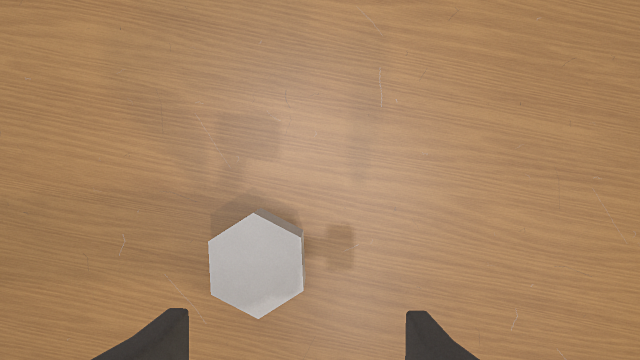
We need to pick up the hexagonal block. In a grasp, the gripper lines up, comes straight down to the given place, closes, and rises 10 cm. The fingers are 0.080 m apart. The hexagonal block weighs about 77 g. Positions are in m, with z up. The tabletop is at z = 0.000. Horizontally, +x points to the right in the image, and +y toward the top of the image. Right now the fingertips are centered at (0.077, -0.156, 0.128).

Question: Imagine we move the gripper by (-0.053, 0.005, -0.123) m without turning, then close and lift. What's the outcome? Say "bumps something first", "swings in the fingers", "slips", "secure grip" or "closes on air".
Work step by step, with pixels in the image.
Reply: Open fingertips: (172, 252) and (289, 254)
Their height above the table: 0.006 m
Way in: a finger hits the hexagonal block at (297, 280).
Answer: bumps something first

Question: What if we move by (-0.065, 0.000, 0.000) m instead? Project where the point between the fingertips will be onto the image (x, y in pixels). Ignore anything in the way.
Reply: (121, 340)

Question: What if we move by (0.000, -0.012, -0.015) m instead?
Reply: (299, 352)

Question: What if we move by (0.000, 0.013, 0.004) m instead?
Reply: (296, 309)
